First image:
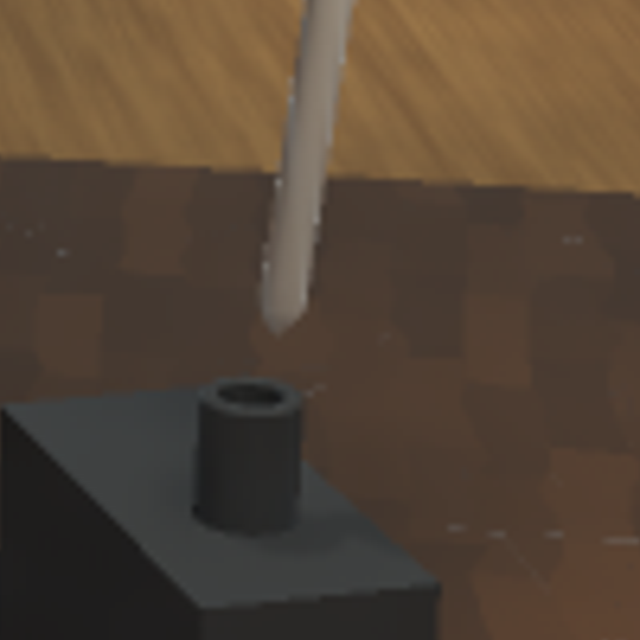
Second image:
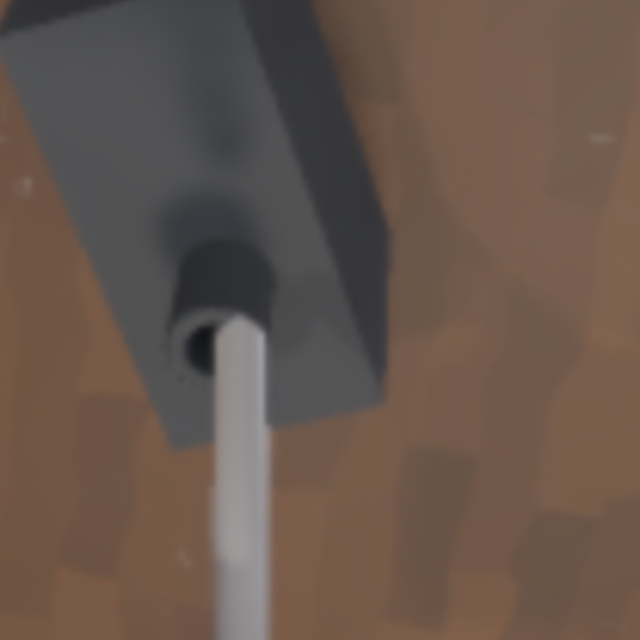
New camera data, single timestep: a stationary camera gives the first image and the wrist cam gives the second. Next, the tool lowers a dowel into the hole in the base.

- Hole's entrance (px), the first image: [252, 393]
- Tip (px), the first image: [277, 331]
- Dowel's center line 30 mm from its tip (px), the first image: [320, 56]
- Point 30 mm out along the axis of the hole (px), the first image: [268, 106]
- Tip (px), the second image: [240, 321]
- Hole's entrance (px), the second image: [215, 351]
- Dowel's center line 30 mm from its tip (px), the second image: [240, 545]
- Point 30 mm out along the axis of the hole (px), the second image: [184, 547]
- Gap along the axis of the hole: 4.1 mm
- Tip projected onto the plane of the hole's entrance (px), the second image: [243, 298]
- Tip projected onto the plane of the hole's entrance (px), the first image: [275, 370]
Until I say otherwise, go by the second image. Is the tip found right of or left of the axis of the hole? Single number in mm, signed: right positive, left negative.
2.0
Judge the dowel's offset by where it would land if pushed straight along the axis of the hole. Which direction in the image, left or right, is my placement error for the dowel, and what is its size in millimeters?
Right, 2.0 mm
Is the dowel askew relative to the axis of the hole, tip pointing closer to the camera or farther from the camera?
Closer
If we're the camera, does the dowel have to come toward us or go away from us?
away from us
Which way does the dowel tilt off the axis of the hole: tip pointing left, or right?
Left
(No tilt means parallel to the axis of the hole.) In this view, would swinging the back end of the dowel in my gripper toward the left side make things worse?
No
